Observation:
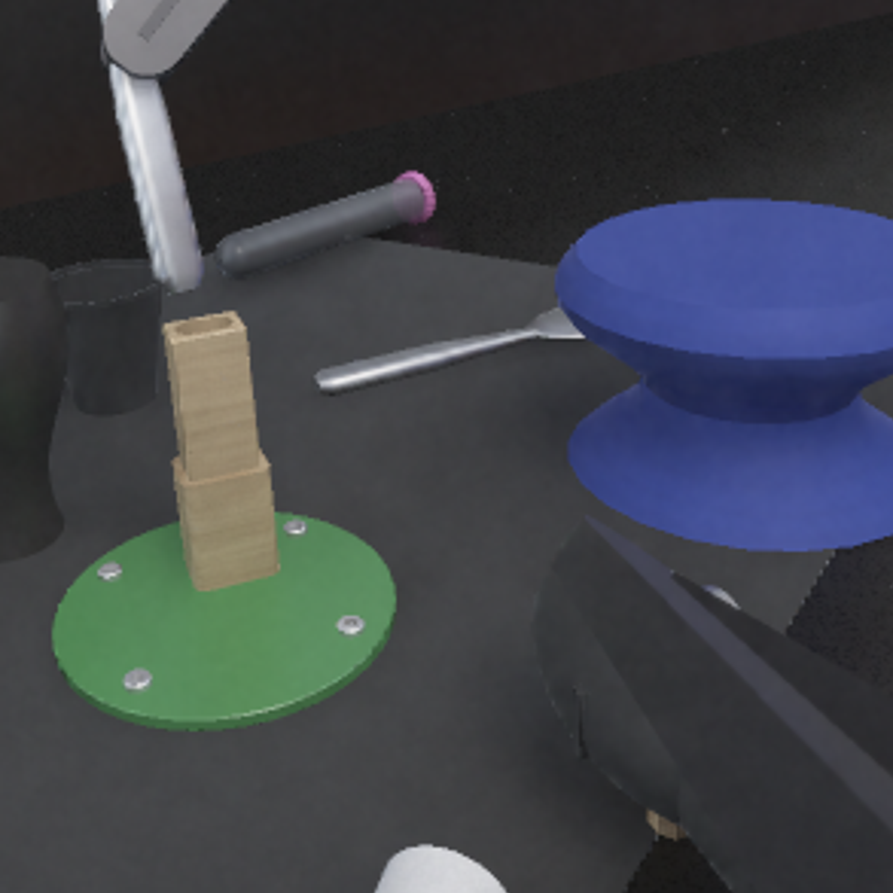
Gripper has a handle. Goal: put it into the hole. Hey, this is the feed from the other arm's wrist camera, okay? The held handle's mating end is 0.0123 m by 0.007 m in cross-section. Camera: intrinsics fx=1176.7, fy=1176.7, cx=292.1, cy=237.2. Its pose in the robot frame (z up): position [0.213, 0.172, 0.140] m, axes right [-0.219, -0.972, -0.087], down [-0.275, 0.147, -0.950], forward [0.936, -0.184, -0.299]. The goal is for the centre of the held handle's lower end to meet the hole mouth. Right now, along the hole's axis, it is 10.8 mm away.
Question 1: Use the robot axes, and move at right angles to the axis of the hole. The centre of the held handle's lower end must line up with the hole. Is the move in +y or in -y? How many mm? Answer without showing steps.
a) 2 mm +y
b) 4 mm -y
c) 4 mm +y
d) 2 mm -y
b
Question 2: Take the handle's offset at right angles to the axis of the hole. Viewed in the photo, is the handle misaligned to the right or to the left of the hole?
Left
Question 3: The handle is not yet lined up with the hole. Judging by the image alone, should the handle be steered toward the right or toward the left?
Toward the right
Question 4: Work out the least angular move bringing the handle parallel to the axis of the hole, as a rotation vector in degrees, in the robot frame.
[5, -22, 0]
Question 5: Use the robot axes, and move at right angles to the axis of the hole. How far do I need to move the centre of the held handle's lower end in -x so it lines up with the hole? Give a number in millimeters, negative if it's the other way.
-5
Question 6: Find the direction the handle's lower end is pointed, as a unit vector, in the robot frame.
[-0.38, -0.08, -0.92]
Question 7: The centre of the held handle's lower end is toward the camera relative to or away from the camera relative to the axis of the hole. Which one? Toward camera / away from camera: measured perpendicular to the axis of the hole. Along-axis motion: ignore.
toward
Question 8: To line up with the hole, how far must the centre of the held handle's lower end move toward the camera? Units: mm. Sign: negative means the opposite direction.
-5
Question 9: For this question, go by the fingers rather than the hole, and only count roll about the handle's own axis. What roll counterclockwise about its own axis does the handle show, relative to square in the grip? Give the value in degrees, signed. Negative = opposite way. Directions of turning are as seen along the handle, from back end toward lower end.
+23
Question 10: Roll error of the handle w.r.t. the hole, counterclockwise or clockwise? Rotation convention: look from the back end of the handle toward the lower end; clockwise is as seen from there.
counterclockwise
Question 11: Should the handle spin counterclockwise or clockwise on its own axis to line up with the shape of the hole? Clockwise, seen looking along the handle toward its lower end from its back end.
clockwise
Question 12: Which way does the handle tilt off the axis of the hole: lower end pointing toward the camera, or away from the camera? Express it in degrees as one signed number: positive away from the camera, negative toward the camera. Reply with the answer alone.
-22
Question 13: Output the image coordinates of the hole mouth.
(203, 325)
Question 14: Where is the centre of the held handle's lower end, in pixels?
(184, 291)
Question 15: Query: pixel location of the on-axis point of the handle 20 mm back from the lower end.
(163, 205)
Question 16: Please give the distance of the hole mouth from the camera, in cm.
27.6 cm
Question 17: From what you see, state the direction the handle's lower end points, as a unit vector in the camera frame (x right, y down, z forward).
[0.24, 0.97, -0.06]
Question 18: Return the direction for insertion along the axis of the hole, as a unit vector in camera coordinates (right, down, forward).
[0.09, 0.95, 0.30]
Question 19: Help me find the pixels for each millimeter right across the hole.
4.3
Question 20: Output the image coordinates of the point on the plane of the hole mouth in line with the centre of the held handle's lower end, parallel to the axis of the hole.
(189, 335)
